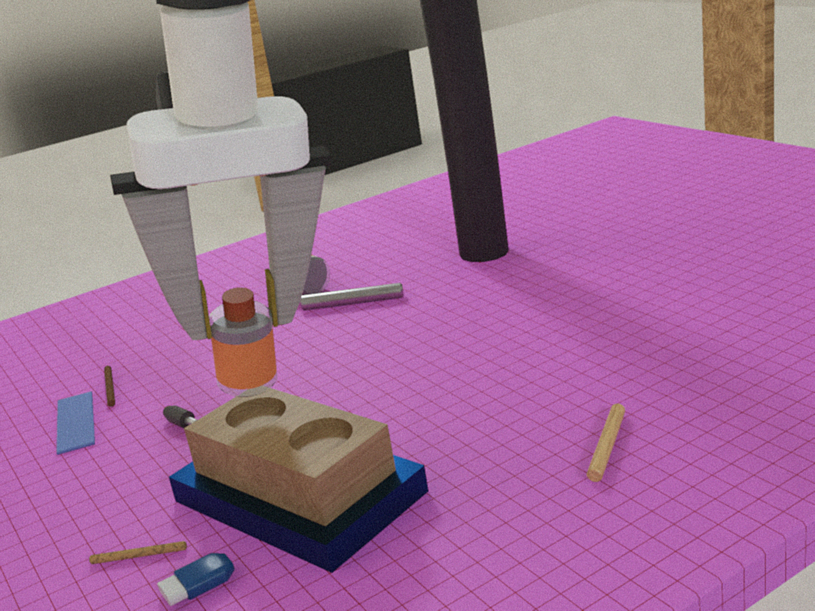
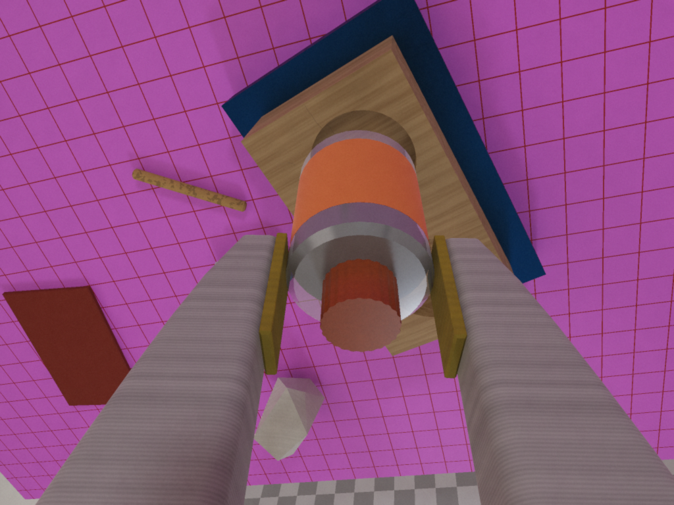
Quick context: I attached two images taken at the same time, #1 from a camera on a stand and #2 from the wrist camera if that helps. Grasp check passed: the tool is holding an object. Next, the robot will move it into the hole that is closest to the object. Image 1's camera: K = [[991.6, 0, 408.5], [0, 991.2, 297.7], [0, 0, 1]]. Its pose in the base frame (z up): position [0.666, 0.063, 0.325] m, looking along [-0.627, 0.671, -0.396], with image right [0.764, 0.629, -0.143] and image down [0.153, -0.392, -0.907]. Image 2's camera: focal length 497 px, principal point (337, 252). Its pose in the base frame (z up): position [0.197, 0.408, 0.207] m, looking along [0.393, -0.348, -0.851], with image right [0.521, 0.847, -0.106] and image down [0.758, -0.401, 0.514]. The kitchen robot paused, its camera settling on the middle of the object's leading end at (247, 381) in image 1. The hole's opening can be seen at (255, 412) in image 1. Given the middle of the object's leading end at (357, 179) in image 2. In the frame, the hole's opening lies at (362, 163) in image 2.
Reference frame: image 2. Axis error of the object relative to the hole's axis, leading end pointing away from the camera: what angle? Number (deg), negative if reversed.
-8.7
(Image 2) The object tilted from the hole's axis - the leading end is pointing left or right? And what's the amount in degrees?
left, 6.1 degrees
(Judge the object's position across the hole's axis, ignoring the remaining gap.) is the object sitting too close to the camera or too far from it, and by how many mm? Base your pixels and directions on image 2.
too close to the camera, 2 mm
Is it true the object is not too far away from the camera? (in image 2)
Yes
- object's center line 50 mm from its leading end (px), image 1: (239, 307)
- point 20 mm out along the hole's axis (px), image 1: (248, 382)
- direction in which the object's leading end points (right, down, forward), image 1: [0.01, 0.86, 0.51]
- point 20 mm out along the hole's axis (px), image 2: (358, 186)
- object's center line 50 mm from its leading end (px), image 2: (360, 299)
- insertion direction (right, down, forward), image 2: [0.11, -0.51, 0.85]
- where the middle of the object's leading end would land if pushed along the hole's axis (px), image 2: (362, 156)
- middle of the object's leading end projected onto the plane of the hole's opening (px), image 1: (254, 411)
